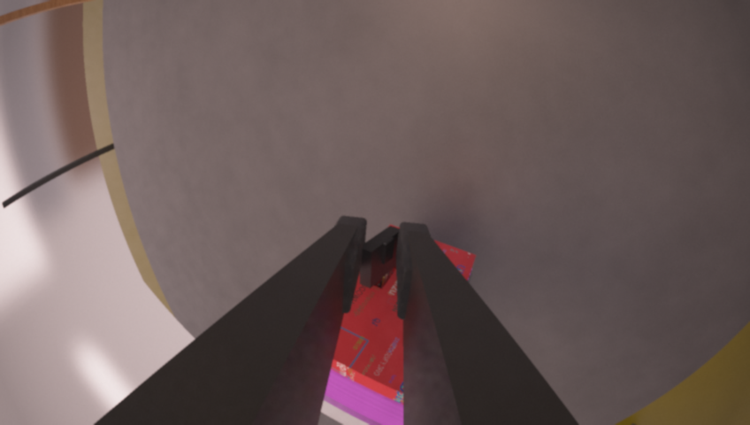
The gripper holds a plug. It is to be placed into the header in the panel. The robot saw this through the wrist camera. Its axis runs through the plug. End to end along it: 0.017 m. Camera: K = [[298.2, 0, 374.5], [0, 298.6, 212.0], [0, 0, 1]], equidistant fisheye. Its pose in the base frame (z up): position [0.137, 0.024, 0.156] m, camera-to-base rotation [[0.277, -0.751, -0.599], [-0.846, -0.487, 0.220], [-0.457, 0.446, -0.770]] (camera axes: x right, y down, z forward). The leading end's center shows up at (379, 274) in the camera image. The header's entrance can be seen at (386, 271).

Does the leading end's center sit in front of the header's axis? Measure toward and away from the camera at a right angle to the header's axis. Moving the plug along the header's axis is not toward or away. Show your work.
Leading end at (379, 274), header at (386, 271)
Gap along the axis ≈ 5.3 mm
Pushed straight in, it lands at (378, 283)
Its miss has a component of 13.1 px toward the viewer
Scale that way ≈ 1.64 px/mm
Offset = 13.1 / 1.64 = 8.0 mm
Final answer: yes

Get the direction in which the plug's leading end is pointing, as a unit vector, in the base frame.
[-0.94, -0.32, 0.12]

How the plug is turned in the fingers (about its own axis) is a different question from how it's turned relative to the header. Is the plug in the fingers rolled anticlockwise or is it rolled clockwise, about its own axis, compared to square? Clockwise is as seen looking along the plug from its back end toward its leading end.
clockwise

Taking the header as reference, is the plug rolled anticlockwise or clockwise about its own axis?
clockwise

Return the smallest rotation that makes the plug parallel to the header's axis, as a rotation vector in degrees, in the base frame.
[1, -7, -6]

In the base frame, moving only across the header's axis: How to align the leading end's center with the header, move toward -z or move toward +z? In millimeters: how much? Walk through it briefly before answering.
Move to the right ≈ 3.0 mm, along [0.20, -0.92, -0.35]
Move away from the viewer ≈ 8.0 mm, along [-0.07, 0.34, -0.94]
z: 3.0 × -0.35 + 8.0 × -0.94 = -8.6 mm
Final answer: 8.6 mm -z

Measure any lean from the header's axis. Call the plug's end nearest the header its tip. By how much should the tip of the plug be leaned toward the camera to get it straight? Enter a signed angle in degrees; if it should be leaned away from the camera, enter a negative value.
-9°
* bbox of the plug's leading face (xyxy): [359, 261, 397, 289]
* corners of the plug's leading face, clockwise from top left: (359, 284), (387, 261), (397, 265), (370, 289)
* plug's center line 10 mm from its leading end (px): (380, 253)
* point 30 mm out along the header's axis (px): (395, 213)
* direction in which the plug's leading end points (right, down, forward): [-0.04, 0.91, 0.40]
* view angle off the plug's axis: 54 degrees
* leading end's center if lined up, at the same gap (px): (388, 262)
